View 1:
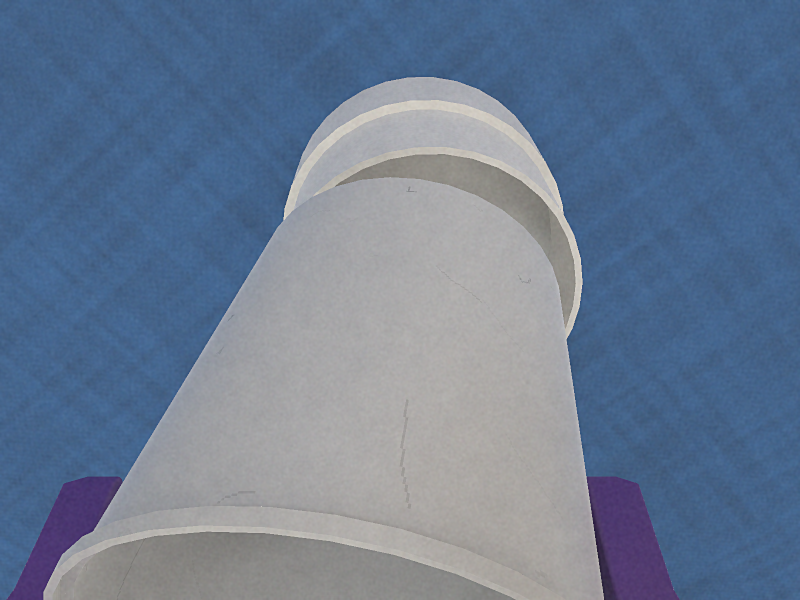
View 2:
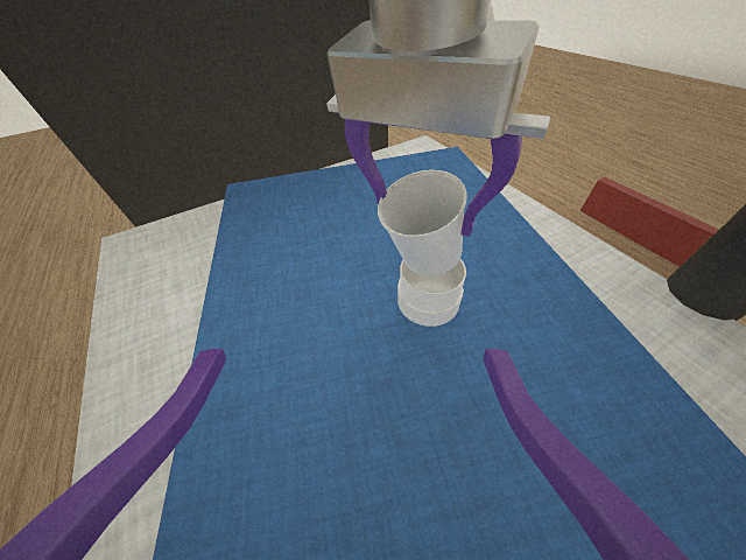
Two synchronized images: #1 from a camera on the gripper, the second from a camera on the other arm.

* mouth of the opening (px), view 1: [428, 296]
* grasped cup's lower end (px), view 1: [407, 304]
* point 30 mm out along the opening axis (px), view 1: [436, 380]
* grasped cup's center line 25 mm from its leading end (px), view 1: [385, 412]
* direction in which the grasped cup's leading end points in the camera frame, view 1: [0.15, -0.67, 0.73]
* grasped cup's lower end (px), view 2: [432, 251]
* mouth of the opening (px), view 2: [432, 268]
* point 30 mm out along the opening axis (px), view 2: [436, 245]
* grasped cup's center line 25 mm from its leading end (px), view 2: [428, 234]
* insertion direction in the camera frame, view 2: [0.06, 0.65, 0.76]
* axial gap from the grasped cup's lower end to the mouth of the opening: 15.1 mm
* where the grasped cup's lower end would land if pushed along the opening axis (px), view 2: [430, 262]
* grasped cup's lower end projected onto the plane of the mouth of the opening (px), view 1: [406, 267]

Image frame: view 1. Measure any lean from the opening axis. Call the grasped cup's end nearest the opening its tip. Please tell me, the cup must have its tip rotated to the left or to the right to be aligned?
To the left.

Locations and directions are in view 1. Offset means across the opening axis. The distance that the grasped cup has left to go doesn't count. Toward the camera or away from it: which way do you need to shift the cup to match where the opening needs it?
Away

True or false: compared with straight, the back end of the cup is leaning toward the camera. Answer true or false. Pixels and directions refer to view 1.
false

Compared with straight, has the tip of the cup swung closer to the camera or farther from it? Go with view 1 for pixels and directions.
closer

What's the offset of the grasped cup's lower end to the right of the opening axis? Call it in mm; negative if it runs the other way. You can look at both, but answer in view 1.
-4.1

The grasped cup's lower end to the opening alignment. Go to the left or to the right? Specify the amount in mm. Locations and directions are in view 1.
right, 4.1 mm

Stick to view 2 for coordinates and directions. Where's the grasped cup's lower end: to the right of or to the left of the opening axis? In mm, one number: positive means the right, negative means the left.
-3.0

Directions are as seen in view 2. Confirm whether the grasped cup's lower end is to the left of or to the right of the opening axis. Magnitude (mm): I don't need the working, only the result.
left, 3.0 mm
